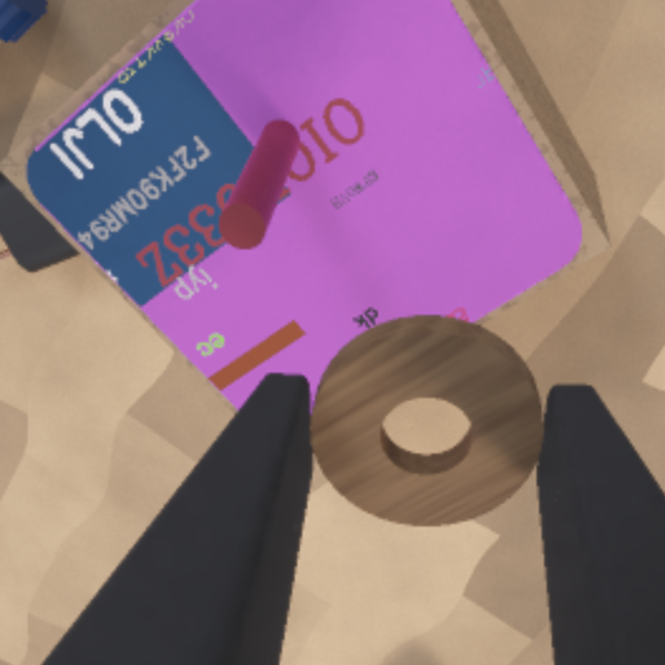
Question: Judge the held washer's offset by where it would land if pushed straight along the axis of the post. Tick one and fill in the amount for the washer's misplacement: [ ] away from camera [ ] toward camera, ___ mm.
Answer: Away from camera, 4.5 mm
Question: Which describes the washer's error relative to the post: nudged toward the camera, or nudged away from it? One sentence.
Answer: It's nudged away from the camera.
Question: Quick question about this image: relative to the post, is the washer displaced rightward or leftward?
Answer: It's displaced rightward.
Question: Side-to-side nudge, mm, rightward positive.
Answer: -31.9 mm
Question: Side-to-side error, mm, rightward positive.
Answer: 31.9 mm
